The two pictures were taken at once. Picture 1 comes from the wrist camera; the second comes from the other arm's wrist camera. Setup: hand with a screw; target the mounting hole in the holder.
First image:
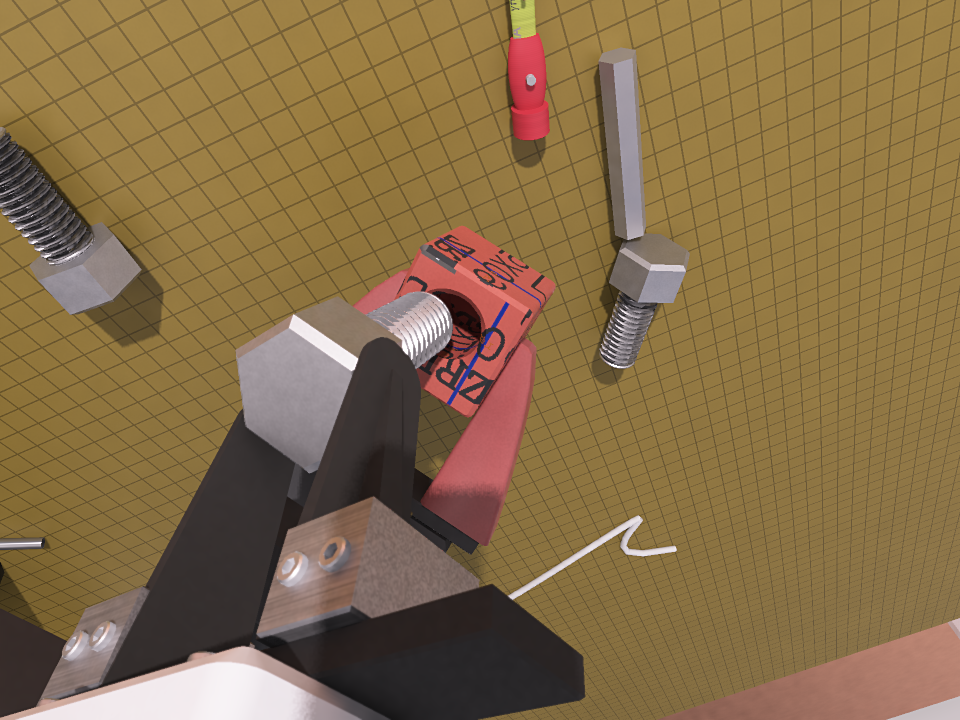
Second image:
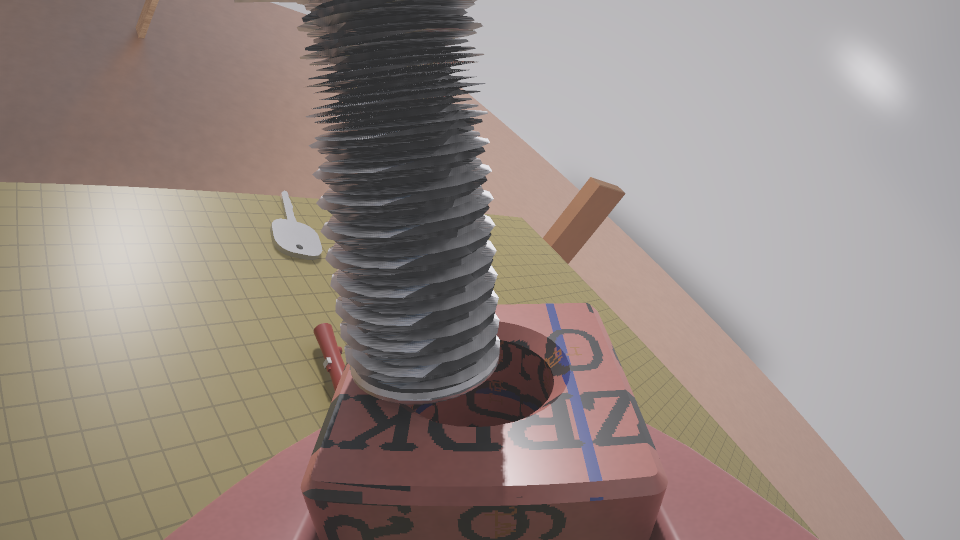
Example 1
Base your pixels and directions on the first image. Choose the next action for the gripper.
Swing the screw's rear end 3° toward the bottom of the picture, pivoting on its leading end. Shift the screw 6.5 mm to the right and 1.8 mm toward the bottom of the picture. Then push it straight in.
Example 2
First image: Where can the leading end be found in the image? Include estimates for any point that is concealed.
x=423, y=322
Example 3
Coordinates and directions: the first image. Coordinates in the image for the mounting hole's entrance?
x=446, y=328
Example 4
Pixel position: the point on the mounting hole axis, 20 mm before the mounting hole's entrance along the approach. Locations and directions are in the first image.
x=420, y=351
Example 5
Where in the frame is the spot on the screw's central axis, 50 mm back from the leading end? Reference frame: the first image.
x=336, y=375
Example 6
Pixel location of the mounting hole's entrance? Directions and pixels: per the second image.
x=476, y=365
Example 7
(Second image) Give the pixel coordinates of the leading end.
x=424, y=362
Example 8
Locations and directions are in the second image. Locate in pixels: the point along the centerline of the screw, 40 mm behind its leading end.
x=390, y=33
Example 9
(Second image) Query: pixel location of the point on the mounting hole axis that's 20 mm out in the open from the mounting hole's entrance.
x=473, y=220
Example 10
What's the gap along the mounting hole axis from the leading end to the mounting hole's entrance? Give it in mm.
1.6 mm
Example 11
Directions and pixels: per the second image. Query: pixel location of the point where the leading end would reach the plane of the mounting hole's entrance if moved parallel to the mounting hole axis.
x=425, y=372
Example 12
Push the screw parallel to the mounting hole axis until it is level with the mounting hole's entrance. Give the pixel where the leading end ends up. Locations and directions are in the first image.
x=425, y=321
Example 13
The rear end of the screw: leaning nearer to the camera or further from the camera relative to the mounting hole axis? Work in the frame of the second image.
further
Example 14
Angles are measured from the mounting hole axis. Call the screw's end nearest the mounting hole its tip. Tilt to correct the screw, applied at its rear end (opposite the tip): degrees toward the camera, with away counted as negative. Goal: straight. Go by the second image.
2°
